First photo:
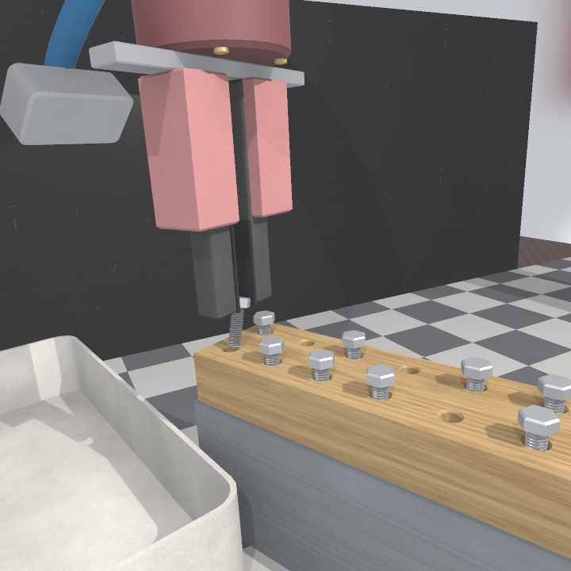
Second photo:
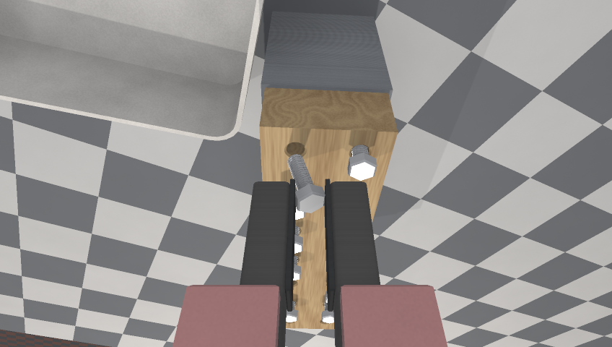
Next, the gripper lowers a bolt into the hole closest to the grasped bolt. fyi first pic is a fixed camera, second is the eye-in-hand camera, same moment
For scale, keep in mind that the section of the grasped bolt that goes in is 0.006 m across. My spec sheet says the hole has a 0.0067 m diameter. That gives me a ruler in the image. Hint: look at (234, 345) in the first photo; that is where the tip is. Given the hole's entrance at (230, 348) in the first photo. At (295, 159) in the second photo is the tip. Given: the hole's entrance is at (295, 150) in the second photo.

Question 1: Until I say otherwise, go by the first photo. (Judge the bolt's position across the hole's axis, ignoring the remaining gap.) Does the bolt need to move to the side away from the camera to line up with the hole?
Yes

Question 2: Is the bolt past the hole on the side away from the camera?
No

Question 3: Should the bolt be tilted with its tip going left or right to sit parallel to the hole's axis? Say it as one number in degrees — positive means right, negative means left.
11

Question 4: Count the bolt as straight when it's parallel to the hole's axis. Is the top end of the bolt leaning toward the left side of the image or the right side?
Right side

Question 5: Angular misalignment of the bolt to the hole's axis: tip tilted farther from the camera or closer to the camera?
closer

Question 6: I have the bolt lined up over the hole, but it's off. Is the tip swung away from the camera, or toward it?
Toward the camera.
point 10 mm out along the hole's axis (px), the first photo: (228, 327)
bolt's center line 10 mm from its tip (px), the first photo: (236, 323)
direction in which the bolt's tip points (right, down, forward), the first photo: [-0.10, 0.99, 0.04]
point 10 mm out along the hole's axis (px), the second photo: (294, 170)
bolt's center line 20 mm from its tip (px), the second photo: (310, 200)
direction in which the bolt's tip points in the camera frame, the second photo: [-0.28, -0.68, 0.68]
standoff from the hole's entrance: 2.0 mm
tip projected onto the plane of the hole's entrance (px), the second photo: (295, 156)
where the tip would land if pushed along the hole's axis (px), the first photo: (234, 349)
